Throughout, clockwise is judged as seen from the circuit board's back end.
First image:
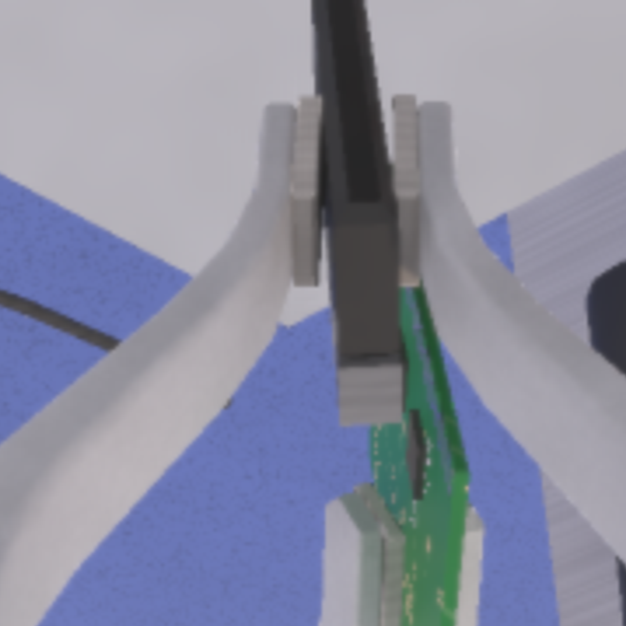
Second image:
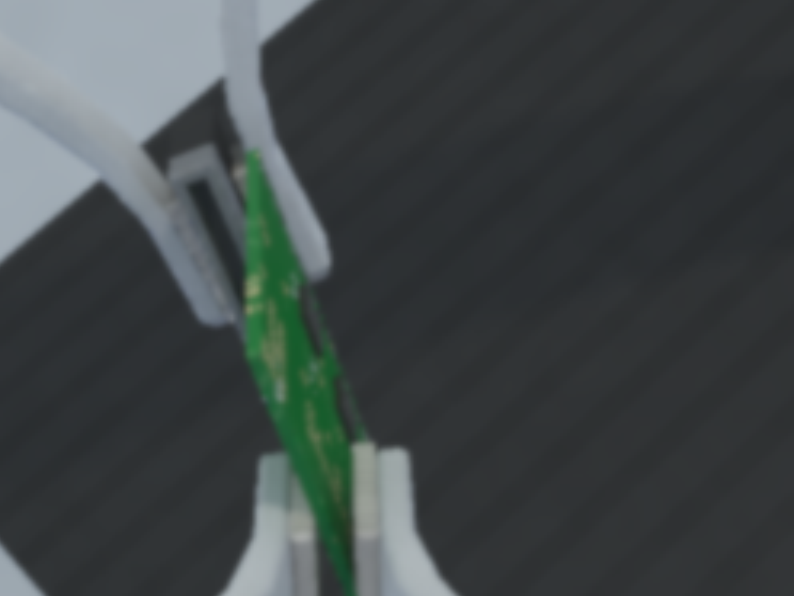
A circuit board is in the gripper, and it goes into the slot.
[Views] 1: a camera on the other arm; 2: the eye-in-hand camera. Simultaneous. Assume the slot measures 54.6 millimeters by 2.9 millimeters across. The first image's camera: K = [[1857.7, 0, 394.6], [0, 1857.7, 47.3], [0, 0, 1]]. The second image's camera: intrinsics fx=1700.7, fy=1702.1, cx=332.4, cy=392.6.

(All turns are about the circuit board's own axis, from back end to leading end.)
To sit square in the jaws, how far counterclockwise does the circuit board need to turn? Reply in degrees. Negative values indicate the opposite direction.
-15

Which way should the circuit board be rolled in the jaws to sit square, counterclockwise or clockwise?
clockwise

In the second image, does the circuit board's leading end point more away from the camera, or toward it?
away
